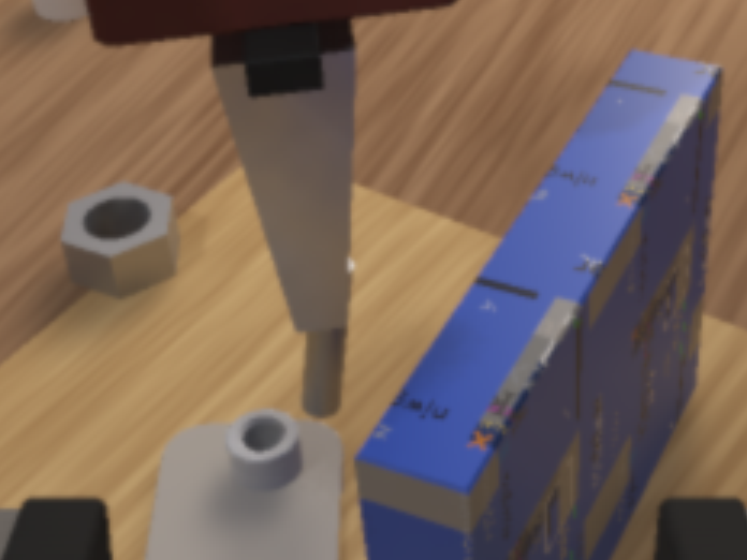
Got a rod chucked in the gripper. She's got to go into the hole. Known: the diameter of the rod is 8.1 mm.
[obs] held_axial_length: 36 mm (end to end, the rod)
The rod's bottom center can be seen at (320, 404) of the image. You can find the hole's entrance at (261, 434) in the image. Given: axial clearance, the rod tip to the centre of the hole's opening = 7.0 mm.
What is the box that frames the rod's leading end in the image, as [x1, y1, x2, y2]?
[301, 391, 340, 418]
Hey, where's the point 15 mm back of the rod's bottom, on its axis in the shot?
(325, 348)
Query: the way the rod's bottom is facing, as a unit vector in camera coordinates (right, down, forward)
[-0.09, 0.76, 0.64]
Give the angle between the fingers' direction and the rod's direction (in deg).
10°
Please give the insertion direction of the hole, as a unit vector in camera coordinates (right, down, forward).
[0.07, 0.73, 0.68]
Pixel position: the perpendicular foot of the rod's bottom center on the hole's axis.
(257, 410)
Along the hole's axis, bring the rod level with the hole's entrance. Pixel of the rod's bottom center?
(324, 428)
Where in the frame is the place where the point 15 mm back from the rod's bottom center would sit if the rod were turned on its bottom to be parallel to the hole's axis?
(313, 351)
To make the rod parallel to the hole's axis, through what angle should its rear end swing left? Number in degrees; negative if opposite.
10
